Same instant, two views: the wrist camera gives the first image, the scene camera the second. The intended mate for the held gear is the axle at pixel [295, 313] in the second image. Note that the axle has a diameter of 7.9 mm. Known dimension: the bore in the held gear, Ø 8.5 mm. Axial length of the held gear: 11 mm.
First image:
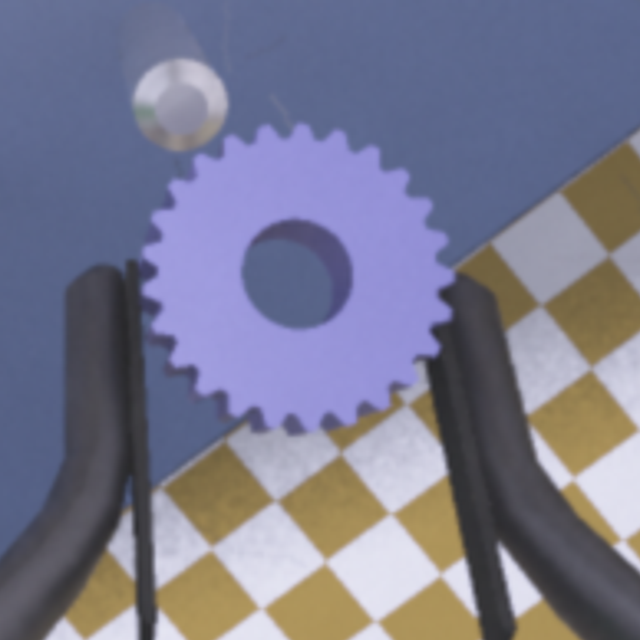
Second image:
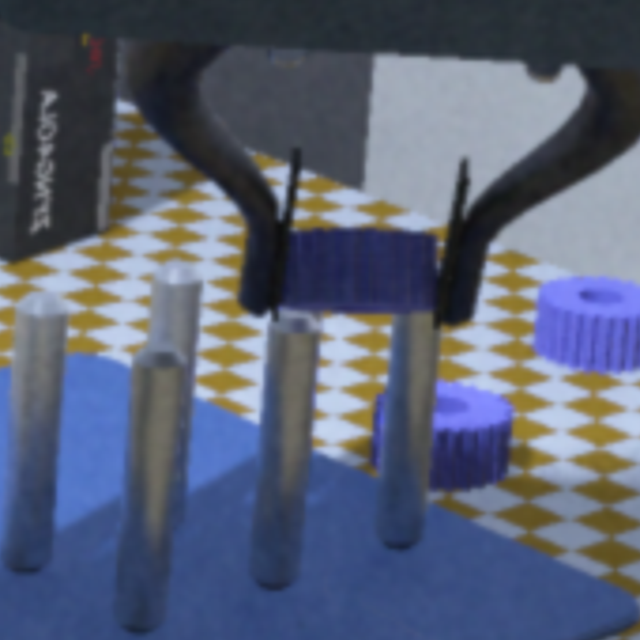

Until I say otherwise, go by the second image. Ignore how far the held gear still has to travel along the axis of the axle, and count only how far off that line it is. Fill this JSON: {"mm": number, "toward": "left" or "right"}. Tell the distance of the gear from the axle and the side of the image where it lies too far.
{"mm": 9.1, "toward": "right"}
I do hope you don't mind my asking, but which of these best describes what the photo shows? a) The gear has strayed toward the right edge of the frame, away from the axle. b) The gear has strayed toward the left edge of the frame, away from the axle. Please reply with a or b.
a
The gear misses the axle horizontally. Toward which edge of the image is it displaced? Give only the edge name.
right
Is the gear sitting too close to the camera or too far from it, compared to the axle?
Too close
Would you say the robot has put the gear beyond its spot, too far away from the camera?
No
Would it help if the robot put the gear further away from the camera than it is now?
Yes
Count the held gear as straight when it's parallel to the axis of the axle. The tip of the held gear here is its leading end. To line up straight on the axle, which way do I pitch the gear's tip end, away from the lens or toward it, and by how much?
Away from the lens, 23.3°
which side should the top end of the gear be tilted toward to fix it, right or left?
right
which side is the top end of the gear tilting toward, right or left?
left
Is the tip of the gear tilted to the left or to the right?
The tip is tilted to the right.
